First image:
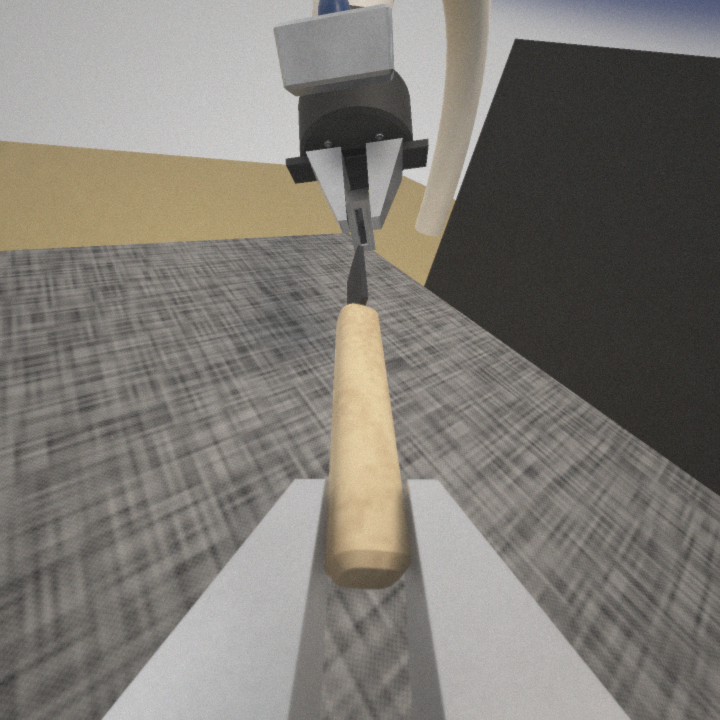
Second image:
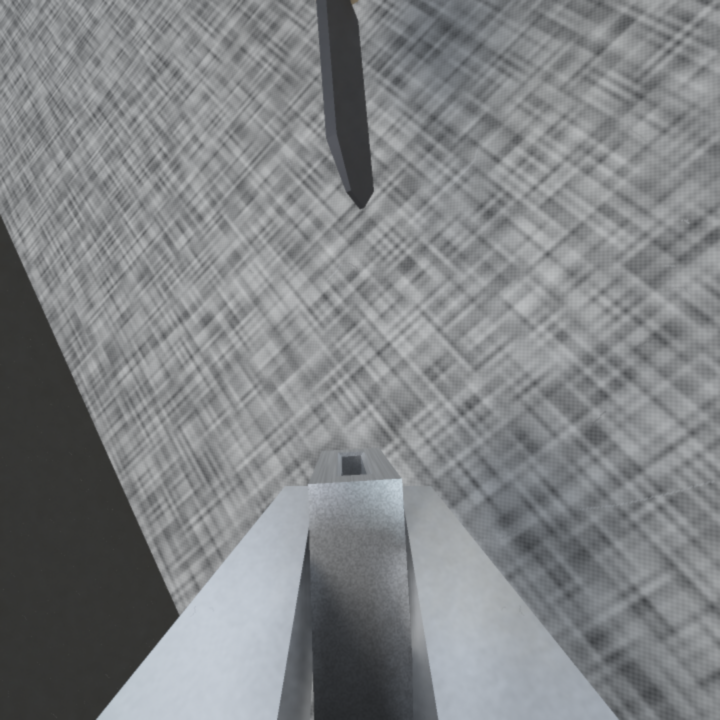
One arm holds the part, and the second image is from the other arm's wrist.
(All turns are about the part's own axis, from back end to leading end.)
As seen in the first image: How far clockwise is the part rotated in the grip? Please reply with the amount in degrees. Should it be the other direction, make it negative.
18.1
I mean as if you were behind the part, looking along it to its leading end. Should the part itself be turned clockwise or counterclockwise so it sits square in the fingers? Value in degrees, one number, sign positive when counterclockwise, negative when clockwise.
18.1
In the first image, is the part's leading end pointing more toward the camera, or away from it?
Away
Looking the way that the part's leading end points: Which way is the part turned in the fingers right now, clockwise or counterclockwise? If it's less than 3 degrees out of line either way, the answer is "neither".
Clockwise
